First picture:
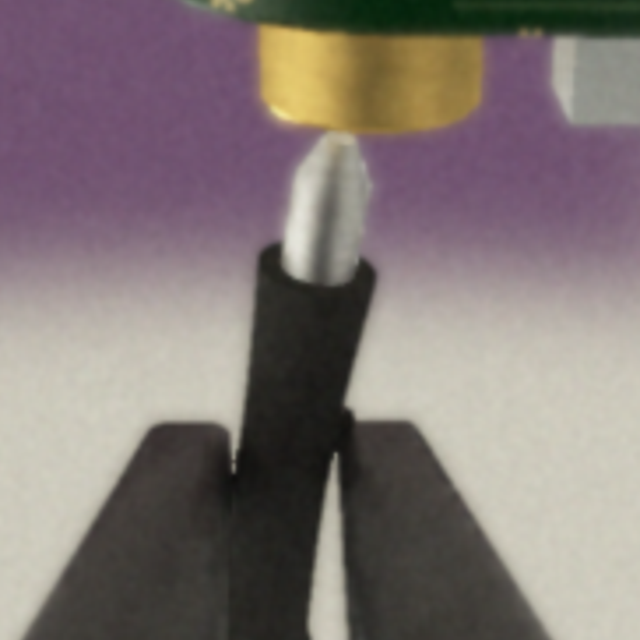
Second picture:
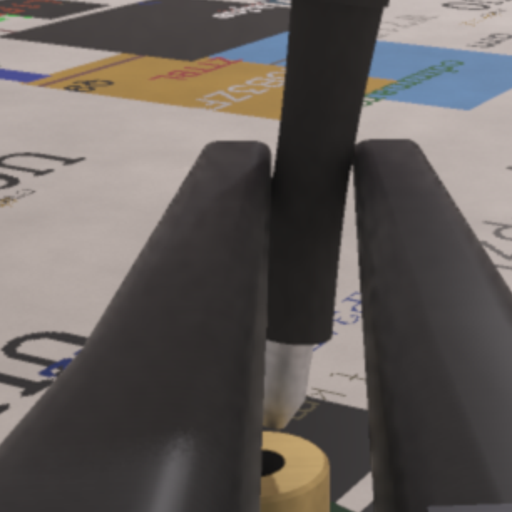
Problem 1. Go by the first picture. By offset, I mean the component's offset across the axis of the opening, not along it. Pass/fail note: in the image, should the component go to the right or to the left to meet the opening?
To the right

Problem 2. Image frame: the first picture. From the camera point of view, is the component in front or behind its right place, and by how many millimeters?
Behind, 2 mm

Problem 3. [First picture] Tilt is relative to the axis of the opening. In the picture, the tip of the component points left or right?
right

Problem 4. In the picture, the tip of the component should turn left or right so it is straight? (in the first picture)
left

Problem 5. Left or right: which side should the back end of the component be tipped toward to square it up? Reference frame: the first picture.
Right

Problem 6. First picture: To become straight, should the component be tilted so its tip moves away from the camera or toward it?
It should be tilted so its tip moves away from the camera.

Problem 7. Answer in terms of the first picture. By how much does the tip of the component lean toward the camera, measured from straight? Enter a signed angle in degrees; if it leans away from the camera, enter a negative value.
4°

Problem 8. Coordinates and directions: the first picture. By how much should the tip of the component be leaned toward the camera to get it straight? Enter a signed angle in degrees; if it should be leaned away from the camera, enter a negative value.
-4°
